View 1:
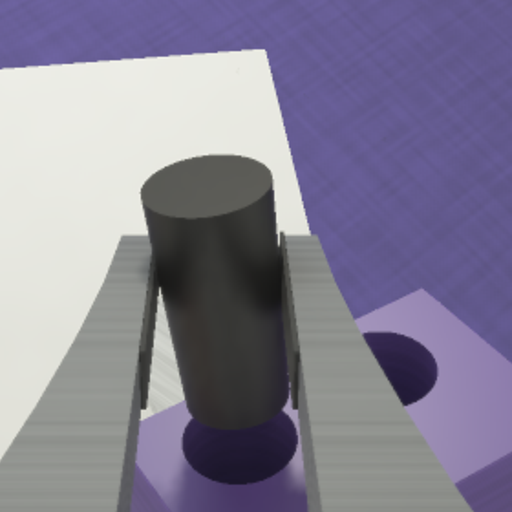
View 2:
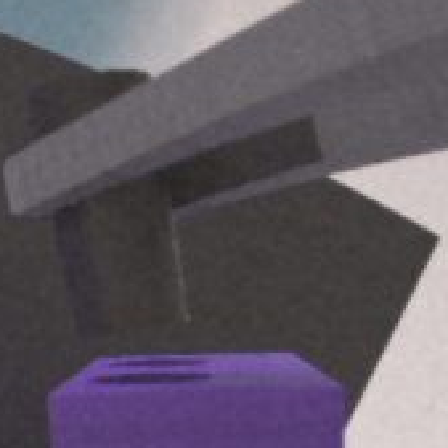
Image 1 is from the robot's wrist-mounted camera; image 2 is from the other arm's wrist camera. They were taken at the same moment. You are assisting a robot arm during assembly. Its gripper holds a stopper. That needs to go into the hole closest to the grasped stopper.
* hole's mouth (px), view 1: [239, 439]
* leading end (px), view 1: [237, 395]
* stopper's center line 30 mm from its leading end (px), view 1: [214, 239]
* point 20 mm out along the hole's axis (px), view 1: [232, 351]
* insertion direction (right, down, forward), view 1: [0.06, 0.79, 0.61]
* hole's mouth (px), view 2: [150, 377]
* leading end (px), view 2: [133, 330]
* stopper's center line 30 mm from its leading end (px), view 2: [99, 144]
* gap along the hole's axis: 0.007 m
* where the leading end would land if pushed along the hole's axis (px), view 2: [135, 377]
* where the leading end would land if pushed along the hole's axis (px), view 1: [239, 426]
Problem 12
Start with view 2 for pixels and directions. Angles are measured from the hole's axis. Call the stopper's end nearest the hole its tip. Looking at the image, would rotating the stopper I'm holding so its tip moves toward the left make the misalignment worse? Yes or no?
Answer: No
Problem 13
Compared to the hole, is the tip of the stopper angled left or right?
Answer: Right.
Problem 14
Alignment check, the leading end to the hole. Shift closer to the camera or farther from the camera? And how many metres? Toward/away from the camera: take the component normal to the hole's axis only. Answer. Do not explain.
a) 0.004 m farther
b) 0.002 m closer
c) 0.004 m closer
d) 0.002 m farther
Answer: b
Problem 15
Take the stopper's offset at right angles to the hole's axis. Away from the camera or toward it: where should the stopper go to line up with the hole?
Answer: Toward it
